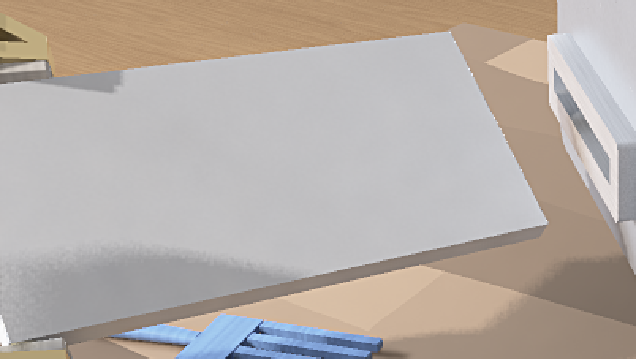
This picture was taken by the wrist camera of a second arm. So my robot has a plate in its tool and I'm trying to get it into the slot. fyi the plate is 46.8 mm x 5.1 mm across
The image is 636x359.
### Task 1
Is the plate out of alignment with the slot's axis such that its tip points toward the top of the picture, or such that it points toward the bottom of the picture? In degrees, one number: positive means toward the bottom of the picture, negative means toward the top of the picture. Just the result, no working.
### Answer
-4
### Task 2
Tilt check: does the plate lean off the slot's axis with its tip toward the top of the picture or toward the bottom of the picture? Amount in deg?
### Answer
up, 4°
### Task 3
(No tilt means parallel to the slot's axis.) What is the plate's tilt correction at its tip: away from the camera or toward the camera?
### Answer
The tip needs 20° toward the camera.
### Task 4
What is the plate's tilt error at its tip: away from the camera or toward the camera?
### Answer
The tip is off by 20° away from the camera.
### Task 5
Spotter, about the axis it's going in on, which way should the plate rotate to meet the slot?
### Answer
Counterclockwise
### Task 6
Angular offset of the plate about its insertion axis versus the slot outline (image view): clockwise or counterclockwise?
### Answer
clockwise
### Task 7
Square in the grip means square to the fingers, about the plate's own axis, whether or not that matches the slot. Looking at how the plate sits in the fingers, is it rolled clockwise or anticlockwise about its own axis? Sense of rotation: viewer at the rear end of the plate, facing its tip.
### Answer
anticlockwise
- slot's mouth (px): (580, 122)
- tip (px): (494, 132)
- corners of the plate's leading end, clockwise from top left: (450, 31), (549, 223), (540, 237), (443, 46)
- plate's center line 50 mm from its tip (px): (242, 175)
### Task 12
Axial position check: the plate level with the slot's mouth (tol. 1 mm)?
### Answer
no
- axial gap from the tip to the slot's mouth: 1.7 cm
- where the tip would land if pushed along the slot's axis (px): (580, 123)
